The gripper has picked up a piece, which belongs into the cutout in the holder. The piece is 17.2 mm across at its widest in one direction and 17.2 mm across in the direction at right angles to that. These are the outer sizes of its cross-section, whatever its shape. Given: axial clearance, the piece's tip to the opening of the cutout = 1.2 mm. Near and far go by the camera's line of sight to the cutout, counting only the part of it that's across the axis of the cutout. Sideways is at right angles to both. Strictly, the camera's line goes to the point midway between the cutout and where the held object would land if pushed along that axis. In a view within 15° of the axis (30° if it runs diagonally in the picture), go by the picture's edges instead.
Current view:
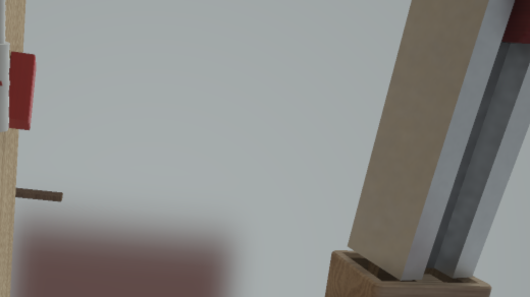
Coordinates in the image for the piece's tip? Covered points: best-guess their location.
x=406, y=261
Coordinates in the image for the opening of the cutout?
x=405, y=266
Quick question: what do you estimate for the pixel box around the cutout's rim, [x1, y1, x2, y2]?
[351, 253, 465, 281]
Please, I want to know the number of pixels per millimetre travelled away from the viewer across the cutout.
1.2
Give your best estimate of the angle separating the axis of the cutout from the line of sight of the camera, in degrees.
75 degrees
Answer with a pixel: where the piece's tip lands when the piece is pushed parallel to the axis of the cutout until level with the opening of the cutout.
x=405, y=266
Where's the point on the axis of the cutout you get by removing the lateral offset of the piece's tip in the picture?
x=406, y=261
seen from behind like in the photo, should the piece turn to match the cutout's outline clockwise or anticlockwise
clockwise
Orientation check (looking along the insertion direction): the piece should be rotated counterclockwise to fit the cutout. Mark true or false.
False
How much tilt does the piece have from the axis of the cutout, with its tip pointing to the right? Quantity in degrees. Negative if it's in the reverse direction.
-5
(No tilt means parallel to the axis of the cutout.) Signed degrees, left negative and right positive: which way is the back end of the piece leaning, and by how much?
+5°
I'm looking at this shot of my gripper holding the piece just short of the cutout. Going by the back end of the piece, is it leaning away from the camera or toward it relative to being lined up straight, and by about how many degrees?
Toward the camera, 4°
